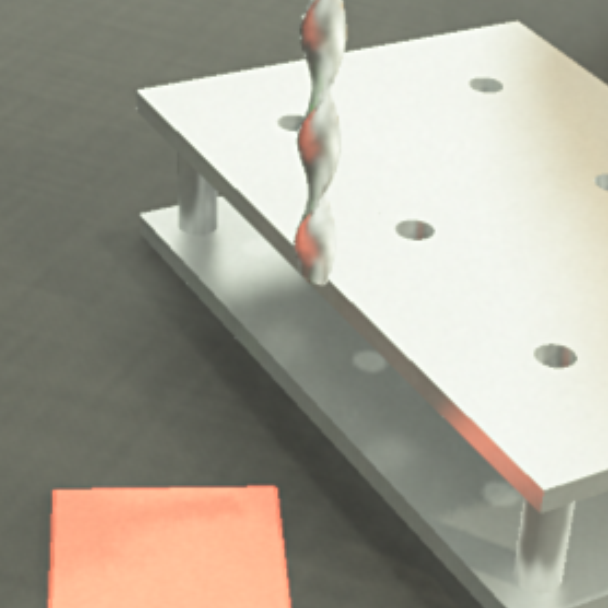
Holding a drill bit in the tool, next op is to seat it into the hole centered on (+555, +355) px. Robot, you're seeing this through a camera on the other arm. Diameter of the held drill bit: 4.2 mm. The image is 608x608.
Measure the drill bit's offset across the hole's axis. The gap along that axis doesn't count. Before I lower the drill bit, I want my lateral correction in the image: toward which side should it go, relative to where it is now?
The right.
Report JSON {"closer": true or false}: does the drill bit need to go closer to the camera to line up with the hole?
{"closer": false}
